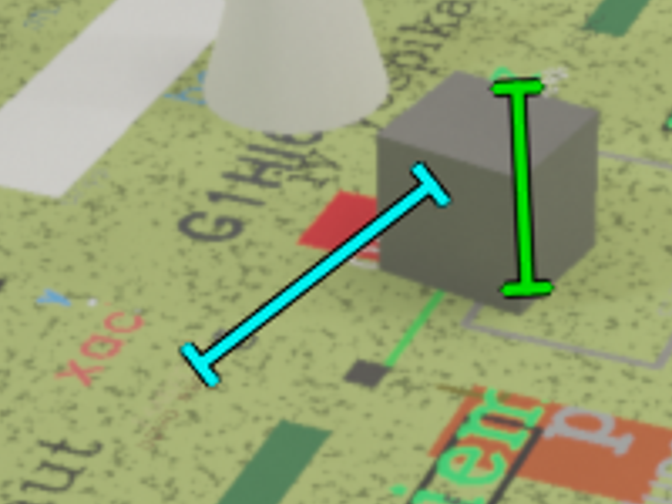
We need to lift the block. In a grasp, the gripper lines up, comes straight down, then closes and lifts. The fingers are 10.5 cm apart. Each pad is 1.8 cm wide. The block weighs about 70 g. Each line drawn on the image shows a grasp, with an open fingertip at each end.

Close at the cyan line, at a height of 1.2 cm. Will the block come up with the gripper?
No
